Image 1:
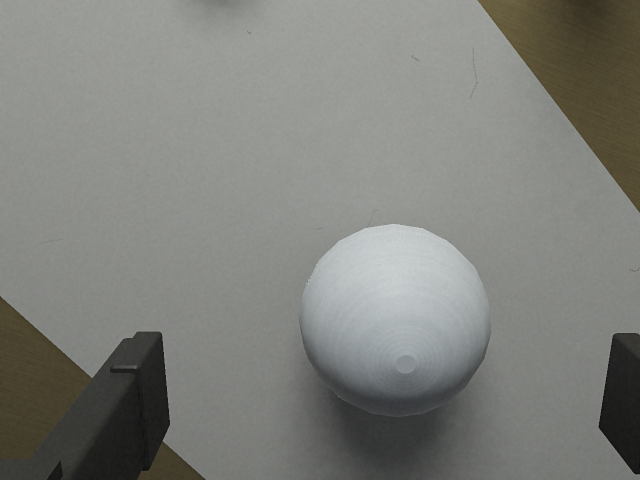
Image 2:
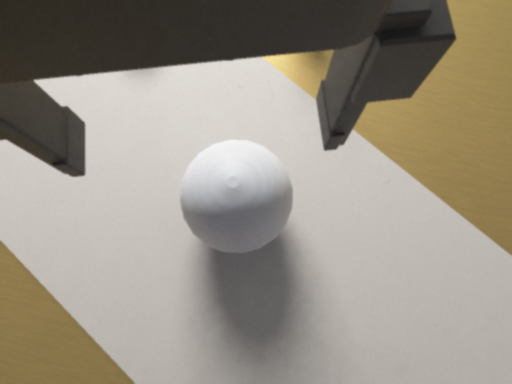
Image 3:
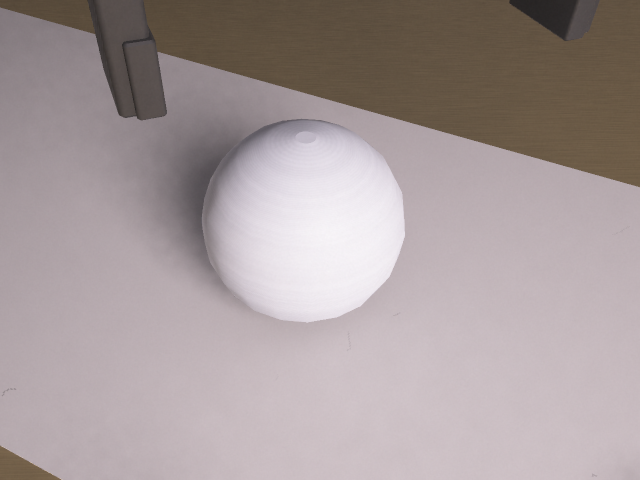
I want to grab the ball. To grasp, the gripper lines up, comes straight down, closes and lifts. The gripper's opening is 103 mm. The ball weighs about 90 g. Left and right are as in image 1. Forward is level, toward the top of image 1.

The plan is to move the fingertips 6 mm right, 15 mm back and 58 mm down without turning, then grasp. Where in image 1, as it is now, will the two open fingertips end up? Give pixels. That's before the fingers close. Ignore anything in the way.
[233, 330] and [535, 331]

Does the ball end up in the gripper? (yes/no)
yes

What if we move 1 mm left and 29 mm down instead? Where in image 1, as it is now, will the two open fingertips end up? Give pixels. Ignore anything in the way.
[192, 325] and [553, 326]

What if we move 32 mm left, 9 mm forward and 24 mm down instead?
[70, 303] and [448, 305]
